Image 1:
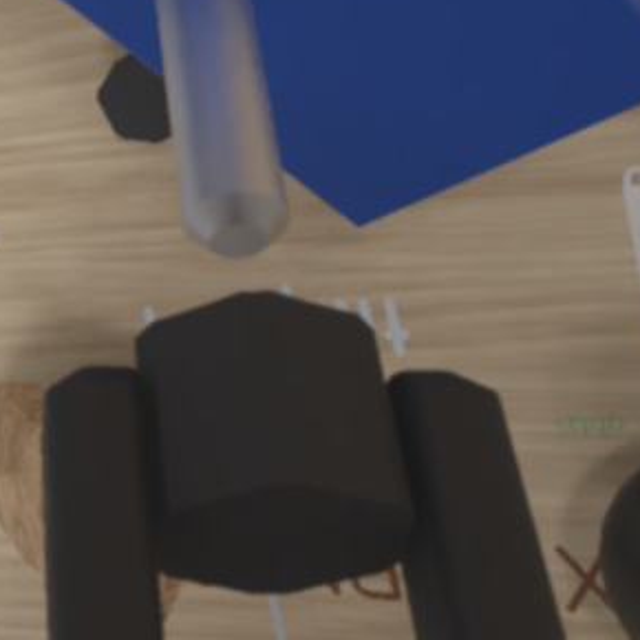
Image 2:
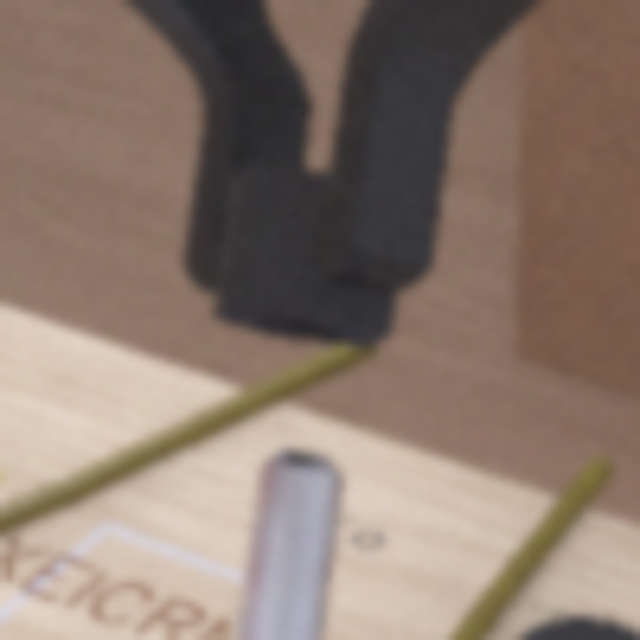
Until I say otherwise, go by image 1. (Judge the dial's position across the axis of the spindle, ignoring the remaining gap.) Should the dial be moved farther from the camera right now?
Yes

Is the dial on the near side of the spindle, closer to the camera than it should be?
Yes
